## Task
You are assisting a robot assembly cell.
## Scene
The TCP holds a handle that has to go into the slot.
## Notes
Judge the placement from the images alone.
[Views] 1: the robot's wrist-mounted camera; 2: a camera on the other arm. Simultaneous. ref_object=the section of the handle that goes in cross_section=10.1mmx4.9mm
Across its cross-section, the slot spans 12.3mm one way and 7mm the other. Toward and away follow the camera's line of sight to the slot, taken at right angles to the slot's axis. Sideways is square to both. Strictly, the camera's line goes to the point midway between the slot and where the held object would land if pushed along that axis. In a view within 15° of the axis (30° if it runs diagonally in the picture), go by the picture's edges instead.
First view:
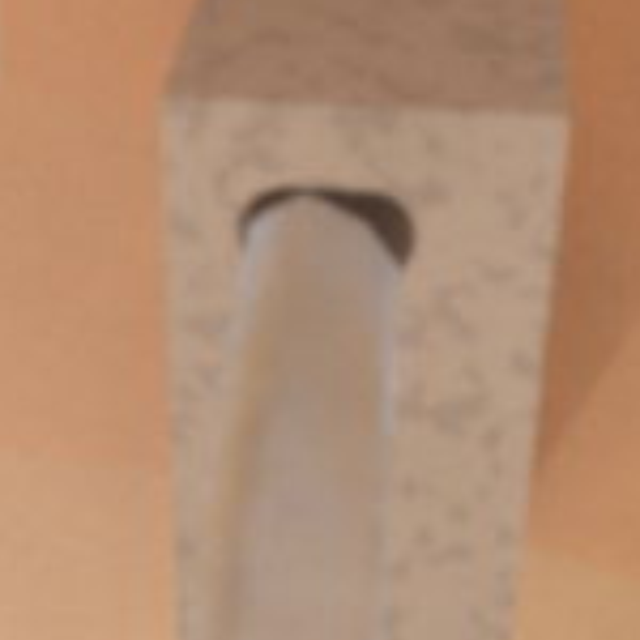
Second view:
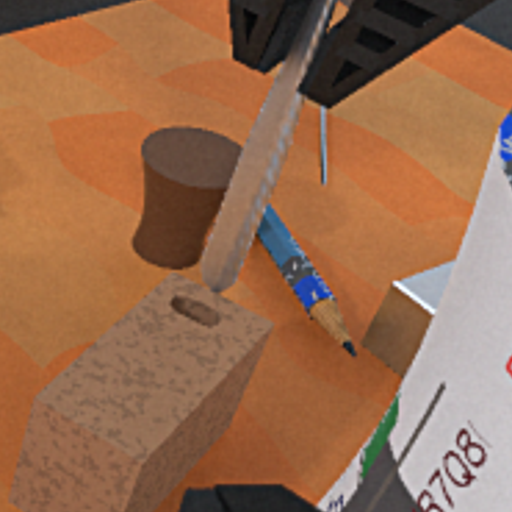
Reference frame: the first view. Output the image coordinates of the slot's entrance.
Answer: [326, 235]
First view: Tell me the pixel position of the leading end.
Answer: [327, 226]
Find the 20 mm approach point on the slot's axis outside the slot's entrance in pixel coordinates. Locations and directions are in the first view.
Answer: [299, 393]
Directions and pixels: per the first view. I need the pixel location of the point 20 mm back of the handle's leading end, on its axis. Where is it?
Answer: [308, 412]
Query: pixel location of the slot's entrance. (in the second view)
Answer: [195, 310]
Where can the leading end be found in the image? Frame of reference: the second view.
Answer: [212, 284]
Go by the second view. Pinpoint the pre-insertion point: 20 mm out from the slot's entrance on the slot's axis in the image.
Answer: [220, 243]
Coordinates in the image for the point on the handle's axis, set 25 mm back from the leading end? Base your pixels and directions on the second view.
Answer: [245, 201]
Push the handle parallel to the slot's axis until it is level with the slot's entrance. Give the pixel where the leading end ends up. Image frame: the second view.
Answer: [205, 304]
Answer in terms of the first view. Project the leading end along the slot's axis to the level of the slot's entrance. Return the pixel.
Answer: [334, 184]
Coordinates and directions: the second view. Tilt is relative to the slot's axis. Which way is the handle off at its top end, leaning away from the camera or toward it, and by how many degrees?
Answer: Toward the camera, 4°
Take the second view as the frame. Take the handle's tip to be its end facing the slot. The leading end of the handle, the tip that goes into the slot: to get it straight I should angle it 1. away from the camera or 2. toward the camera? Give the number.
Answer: 2
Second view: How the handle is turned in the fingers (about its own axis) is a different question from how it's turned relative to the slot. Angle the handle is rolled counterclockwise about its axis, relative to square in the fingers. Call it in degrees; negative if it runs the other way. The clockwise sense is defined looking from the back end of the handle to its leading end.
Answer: -26
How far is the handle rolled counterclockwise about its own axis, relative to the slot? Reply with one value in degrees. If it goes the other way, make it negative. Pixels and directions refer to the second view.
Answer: -26
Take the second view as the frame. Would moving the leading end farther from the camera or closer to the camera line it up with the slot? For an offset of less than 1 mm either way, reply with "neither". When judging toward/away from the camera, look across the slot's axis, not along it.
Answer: closer
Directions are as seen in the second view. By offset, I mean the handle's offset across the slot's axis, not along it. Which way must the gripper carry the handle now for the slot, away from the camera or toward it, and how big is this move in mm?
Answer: Toward the camera, 3.5 mm.
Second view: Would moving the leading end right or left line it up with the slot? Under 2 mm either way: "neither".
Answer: neither
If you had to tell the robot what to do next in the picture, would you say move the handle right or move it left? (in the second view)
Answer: I'd say move it left.
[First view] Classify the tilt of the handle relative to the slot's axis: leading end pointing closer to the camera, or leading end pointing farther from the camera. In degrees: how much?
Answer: 3° closer
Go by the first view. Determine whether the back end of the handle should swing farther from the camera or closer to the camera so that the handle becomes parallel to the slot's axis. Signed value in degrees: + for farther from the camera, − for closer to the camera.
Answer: -3
